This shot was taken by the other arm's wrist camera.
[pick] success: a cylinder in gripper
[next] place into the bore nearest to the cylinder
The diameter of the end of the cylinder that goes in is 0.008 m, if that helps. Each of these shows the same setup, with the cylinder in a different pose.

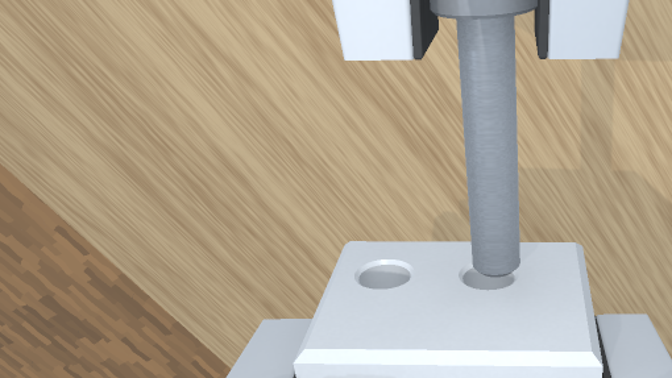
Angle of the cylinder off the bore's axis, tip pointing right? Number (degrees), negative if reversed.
2.0

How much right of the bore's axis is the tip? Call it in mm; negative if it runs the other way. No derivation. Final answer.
1.4

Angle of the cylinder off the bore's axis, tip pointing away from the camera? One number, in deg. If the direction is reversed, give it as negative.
-0.6

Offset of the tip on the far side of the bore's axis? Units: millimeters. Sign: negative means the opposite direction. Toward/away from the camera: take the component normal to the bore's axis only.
-0.8

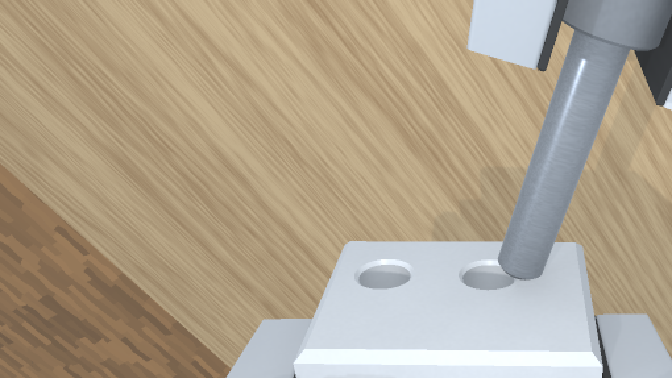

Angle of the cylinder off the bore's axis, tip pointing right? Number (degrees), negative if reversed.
-16.1

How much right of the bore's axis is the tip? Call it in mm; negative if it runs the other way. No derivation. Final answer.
5.1

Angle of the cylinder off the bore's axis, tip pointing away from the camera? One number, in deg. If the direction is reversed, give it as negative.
3.9

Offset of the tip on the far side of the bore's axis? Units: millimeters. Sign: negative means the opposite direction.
0.0

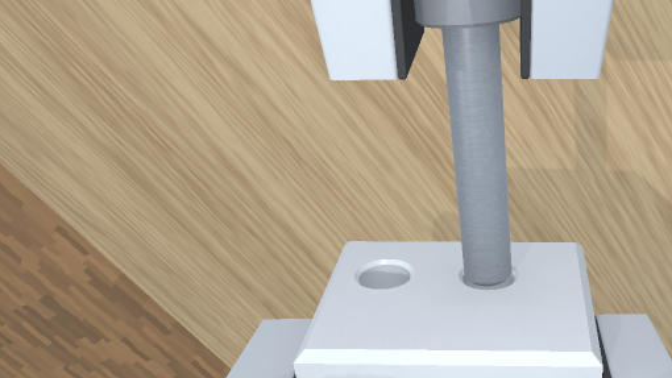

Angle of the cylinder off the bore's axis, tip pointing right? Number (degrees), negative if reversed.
3.0

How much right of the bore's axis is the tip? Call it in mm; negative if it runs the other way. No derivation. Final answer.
0.0

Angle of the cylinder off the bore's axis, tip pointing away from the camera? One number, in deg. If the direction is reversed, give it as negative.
-2.5

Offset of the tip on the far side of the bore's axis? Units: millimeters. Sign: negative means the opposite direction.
-1.8

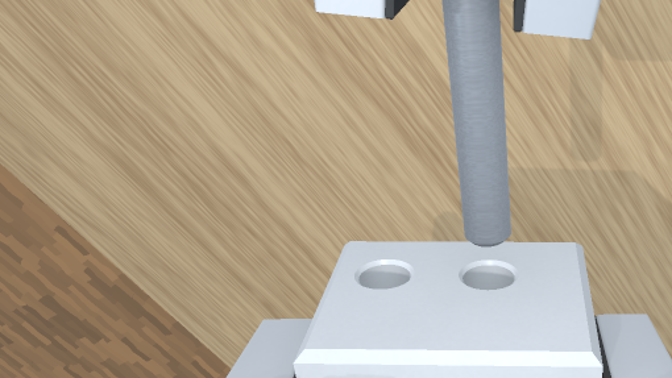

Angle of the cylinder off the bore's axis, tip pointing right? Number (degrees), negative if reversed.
3.2

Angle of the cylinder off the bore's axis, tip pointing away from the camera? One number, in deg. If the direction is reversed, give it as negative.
0.8

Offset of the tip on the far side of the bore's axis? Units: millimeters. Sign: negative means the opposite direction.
3.8

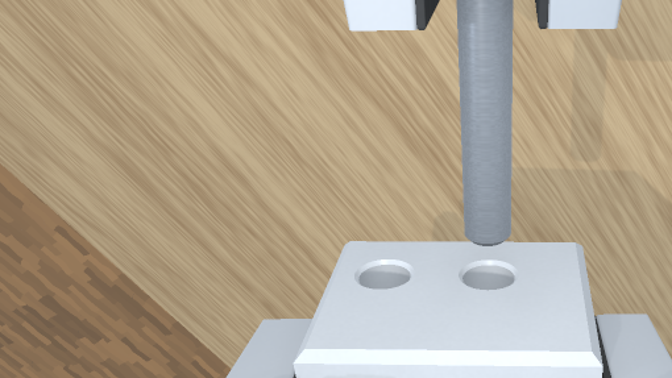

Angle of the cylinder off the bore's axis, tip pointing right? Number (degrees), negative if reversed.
0.0

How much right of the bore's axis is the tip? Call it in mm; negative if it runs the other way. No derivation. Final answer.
-0.1

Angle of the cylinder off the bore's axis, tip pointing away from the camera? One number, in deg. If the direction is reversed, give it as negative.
0.0

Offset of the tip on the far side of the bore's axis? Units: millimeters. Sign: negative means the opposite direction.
4.4

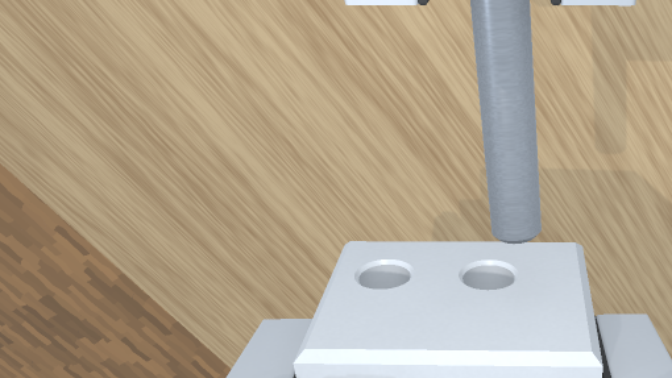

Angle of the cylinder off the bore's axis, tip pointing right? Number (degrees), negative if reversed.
4.5

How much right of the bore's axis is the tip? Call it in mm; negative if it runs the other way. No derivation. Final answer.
4.7

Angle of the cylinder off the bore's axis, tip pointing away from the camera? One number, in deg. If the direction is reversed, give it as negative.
-2.3

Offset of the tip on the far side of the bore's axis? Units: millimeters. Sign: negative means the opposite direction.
-2.1

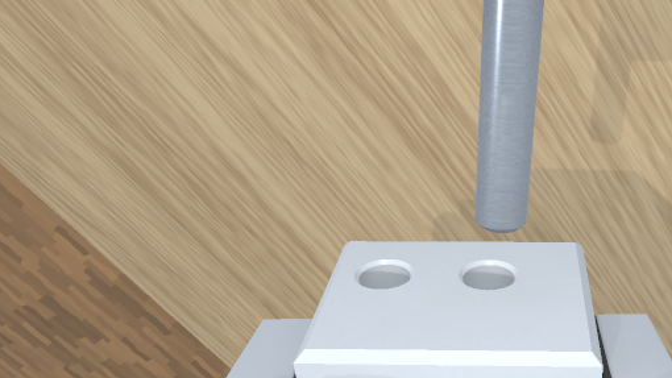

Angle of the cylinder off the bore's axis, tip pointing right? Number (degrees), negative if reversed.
-3.2

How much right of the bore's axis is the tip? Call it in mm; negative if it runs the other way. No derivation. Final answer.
2.0

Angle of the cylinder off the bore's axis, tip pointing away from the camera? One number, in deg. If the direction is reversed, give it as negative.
-2.4

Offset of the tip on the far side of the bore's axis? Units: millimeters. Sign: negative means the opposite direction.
-5.0

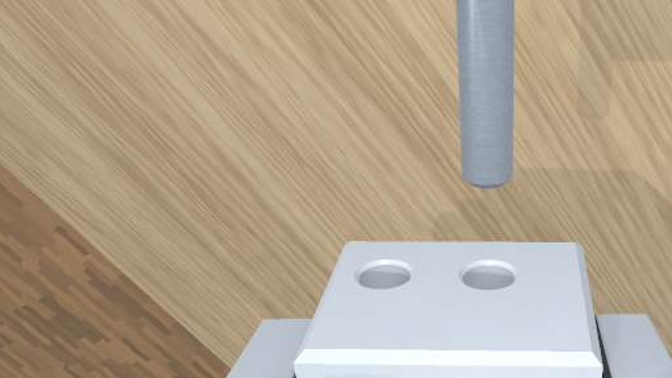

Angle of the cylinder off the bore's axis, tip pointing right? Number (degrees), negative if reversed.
0.0

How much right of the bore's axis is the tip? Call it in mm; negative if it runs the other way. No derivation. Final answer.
0.0

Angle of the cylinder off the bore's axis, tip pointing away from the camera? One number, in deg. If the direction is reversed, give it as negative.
0.0

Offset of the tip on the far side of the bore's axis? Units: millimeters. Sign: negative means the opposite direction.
0.0
